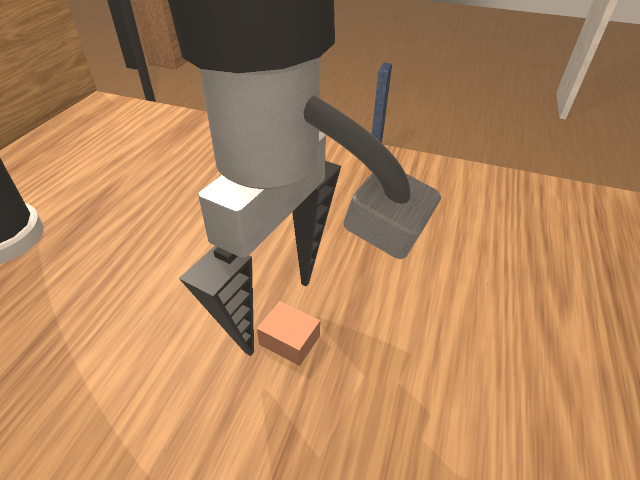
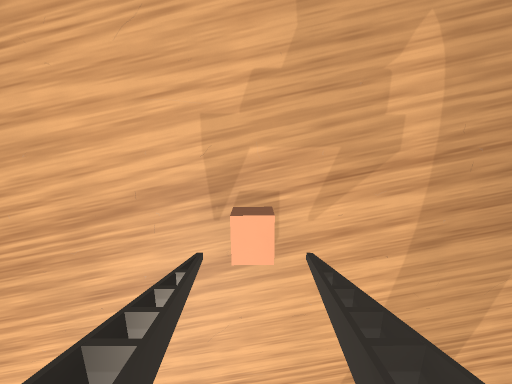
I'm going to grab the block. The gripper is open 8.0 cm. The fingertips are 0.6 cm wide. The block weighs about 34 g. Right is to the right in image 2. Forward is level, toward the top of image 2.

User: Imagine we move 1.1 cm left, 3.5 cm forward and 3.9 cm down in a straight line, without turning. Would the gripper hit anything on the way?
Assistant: Yes.
